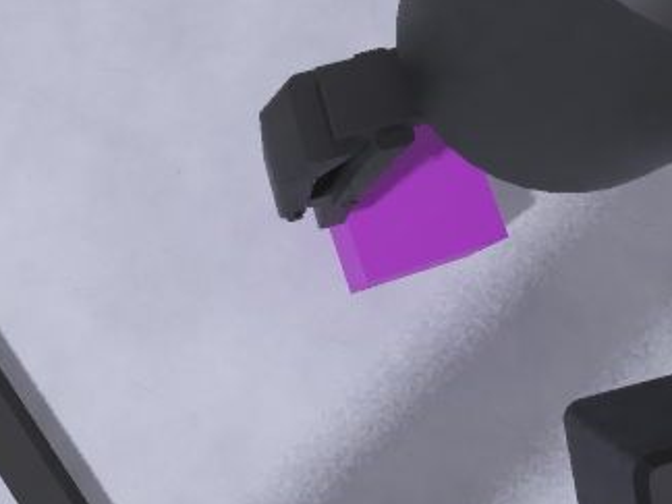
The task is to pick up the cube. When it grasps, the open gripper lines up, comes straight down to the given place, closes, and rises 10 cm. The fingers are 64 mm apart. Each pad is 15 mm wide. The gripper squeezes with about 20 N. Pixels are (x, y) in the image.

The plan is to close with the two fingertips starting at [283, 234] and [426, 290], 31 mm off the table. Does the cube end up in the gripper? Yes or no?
No
